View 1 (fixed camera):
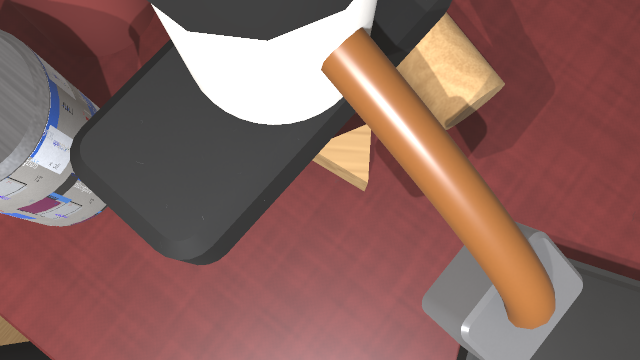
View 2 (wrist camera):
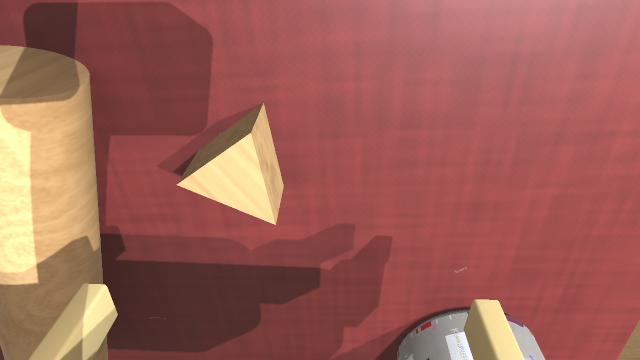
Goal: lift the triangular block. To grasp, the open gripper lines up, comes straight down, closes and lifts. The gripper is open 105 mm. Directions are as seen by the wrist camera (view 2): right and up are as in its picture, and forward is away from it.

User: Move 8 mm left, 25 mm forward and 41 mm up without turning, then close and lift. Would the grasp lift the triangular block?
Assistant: Yes
